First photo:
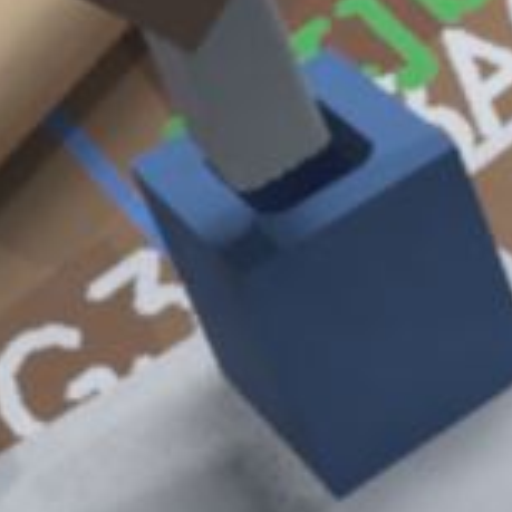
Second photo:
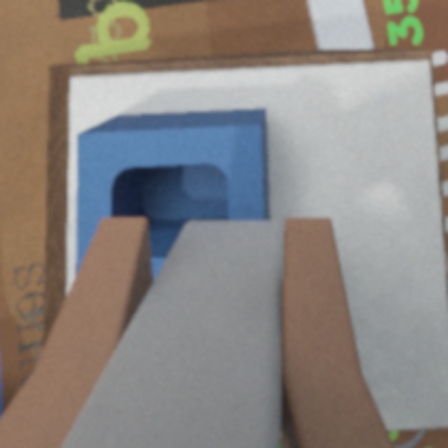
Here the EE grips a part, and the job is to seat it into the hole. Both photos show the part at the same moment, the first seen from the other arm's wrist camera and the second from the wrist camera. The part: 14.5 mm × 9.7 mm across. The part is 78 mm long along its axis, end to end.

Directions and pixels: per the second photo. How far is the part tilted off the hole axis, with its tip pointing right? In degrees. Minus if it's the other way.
0.0
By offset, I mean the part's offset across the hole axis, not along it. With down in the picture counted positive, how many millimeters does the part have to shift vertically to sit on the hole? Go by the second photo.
-4.1 mm
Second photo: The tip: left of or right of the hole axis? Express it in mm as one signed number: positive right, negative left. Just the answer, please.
10.6
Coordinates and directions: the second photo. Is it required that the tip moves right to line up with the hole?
No
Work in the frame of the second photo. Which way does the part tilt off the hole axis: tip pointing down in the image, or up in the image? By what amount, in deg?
0.0°
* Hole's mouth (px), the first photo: (287, 153)
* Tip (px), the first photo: (259, 142)
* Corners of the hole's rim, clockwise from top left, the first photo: (193, 155), (306, 89), (385, 152), (267, 224)
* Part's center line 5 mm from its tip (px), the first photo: (241, 97)
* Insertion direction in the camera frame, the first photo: [0.29, 0.88, 0.38]
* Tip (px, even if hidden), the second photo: (234, 256)
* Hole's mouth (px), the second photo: (169, 210)
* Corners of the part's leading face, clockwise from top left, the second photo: (187, 223), (282, 223), (281, 290), (185, 290)
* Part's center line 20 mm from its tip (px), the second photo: (220, 307)
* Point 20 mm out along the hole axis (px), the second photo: (144, 247)
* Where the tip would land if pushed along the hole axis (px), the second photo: (238, 239)
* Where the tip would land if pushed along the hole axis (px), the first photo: (291, 218)
